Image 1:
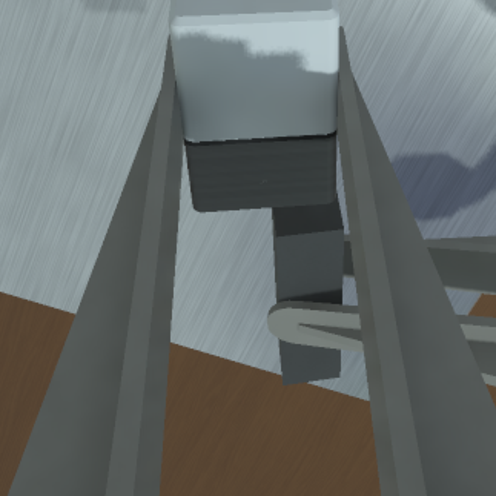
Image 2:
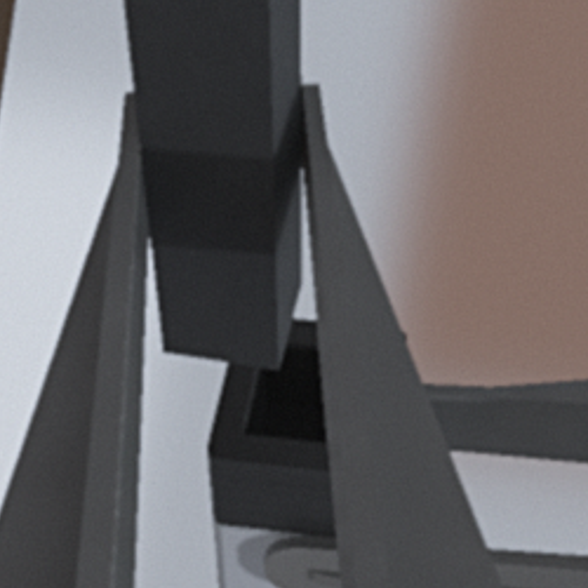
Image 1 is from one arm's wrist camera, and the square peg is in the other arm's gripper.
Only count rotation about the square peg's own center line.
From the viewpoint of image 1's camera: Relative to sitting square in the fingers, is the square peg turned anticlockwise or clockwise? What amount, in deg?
Anticlockwise, 15.3 deg
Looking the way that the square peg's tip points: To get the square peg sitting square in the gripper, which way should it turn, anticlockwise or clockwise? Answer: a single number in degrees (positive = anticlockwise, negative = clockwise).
15.3
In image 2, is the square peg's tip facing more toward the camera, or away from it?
Away
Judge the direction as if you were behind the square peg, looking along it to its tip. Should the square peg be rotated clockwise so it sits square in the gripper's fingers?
No
